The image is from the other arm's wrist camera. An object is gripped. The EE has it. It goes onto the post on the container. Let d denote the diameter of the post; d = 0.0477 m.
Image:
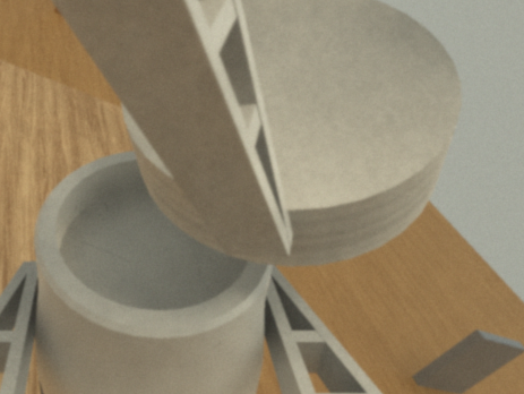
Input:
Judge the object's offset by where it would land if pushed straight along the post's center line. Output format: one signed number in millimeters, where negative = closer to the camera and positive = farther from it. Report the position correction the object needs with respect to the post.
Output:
-10.6
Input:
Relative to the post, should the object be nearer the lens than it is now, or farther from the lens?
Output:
Nearer
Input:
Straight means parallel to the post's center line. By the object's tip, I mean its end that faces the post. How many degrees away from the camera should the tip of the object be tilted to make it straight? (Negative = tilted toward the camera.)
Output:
-14°
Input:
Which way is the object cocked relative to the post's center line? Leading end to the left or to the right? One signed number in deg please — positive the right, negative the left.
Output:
10
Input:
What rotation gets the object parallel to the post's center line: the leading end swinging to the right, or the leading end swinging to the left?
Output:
left
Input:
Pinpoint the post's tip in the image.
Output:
(153, 222)
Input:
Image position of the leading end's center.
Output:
(275, 134)
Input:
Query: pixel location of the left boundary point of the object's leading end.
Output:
(141, 130)
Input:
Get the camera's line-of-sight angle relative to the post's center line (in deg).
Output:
43
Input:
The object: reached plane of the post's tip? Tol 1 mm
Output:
no
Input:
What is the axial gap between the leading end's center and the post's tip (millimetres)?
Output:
18.0
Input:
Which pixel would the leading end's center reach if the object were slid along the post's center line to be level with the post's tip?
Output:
(261, 203)
